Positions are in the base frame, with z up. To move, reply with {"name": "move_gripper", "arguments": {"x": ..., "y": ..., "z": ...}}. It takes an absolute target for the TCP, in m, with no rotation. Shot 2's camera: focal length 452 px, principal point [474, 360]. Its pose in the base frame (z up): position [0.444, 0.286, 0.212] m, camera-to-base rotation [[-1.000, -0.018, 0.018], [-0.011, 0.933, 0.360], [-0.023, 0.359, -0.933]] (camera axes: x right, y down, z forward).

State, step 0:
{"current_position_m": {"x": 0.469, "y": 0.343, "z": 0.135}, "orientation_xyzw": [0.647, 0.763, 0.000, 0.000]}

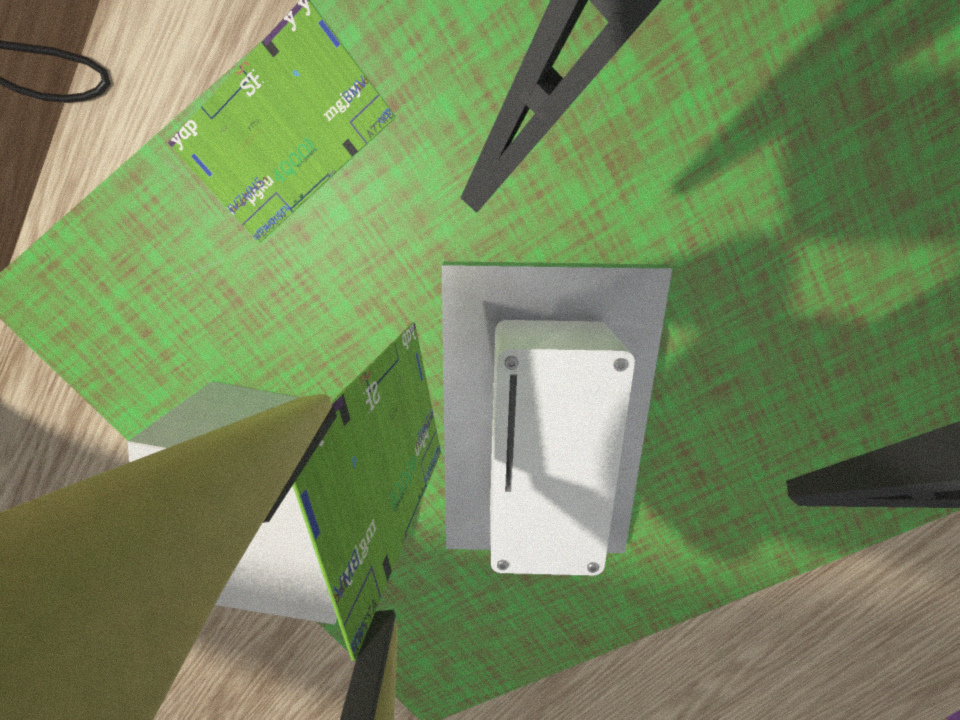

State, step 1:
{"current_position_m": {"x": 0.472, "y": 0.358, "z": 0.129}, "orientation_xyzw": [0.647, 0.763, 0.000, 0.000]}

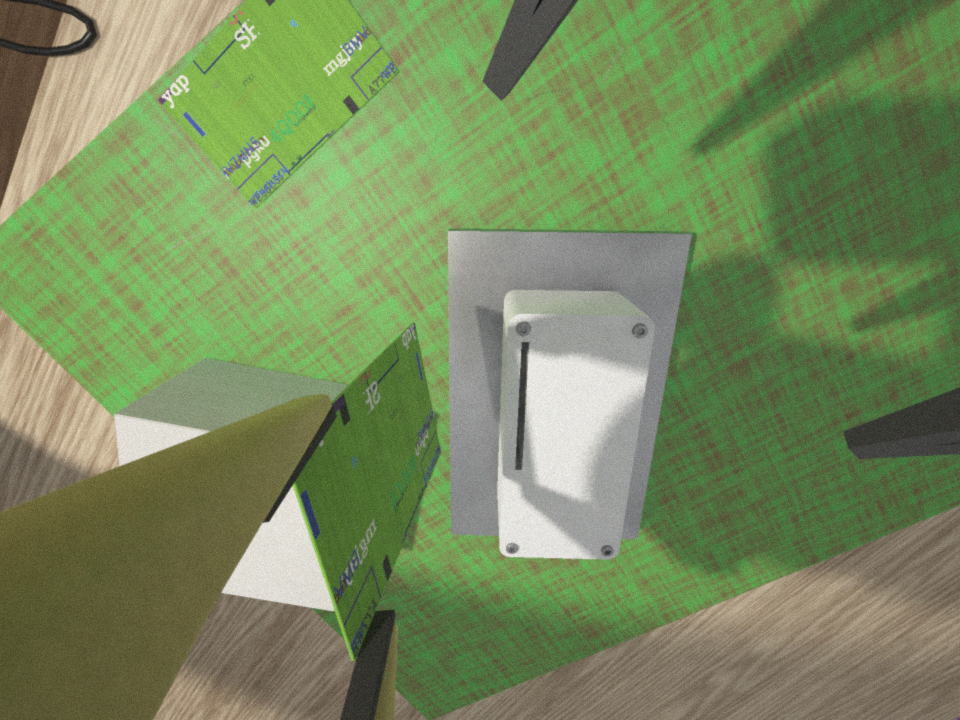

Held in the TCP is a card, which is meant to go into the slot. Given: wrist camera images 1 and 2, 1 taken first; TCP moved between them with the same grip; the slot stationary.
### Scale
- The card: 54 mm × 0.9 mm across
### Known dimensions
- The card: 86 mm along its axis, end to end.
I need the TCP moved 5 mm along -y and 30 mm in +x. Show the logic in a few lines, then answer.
Now at {"x": 0.472, "y": 0.358, "z": 0.129}
Move by {"x": 0.030, "y": -0.005, "z": 0.000}
x: 0.472 + 0.030 = 0.502
y: 0.358 - 0.005 = 0.353
z: 0.129 + 0.000 = 0.129
So: {"name": "move_gripper", "arguments": {"x": 0.502, "y": 0.353, "z": 0.129}}
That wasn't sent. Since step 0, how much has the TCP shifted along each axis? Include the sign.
{"x": 0.003, "y": 0.015, "z": -0.006}
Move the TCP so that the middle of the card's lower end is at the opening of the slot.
{"name": "move_gripper", "arguments": {"x": 0.436, "y": 0.367, "z": 0.125}}
